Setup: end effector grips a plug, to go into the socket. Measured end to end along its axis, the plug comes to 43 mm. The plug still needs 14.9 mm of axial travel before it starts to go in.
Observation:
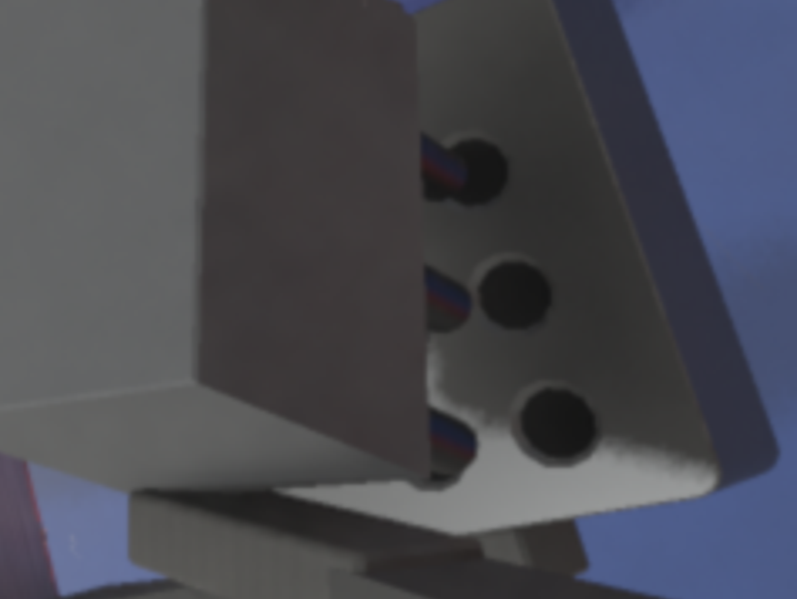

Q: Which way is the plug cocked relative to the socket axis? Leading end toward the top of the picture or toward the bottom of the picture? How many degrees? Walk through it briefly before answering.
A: Leading end at x=378, y=317
30 mm back along its center line: x=164, y=209
If it were straight, that would be at x=184, y=336
The difference has a component of 129.6 px toward the top of the picture
At about 13.31 px/mm, that's 129.6 / 13.31 = 9.7 mm
Its back end leans asin(9.7 / 30) = 19° that way, so its leading end points toward the bottom of the picture
=> Down, 19°
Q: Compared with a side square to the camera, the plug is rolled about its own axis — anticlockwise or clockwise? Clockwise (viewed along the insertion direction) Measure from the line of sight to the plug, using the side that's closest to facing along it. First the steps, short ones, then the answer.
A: Across its leading end, its midline runs from x=375, y=175 to x=381, y=471
Square to the camera, that would run from x=458, y=179 to x=300, y=451
So it's rolled about 34° anticlockwise
=> Anticlockwise
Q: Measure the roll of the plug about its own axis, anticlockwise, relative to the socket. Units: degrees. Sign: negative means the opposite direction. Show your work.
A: Across its leading end, its midline runs from x=375, y=175 to x=381, y=471
Matched to the socket, that would run from x=358, y=180 to x=399, y=468
So it's rolled about 7° clockwise
=> -7
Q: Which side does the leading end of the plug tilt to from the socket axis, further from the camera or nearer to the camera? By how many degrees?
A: Nearer, 3°
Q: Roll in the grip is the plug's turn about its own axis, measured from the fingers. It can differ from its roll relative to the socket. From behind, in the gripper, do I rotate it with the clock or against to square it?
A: with
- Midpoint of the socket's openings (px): x=447, y=312
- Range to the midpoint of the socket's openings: 15.1 cm
